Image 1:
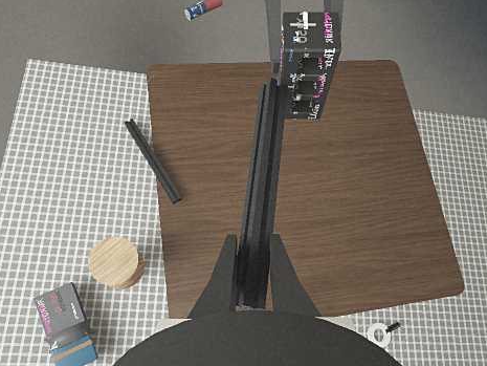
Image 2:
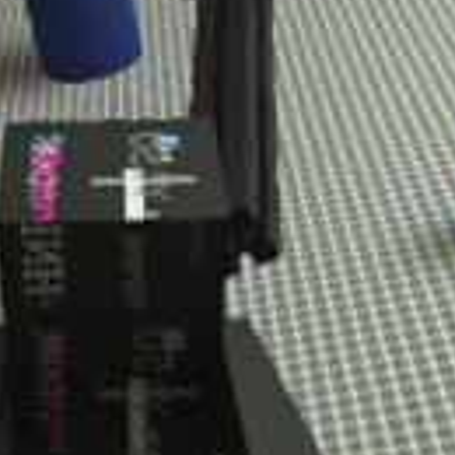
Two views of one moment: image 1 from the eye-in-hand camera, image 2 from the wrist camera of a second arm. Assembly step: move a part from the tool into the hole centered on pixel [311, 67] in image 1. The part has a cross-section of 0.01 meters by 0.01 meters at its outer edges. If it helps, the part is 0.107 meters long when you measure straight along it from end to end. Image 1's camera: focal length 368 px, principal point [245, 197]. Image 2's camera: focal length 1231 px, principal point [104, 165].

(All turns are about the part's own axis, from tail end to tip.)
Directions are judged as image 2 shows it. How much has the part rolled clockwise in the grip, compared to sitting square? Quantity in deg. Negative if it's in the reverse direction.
-31
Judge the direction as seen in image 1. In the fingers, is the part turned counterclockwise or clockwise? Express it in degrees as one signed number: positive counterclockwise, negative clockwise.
-31
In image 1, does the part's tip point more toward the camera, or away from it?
Away
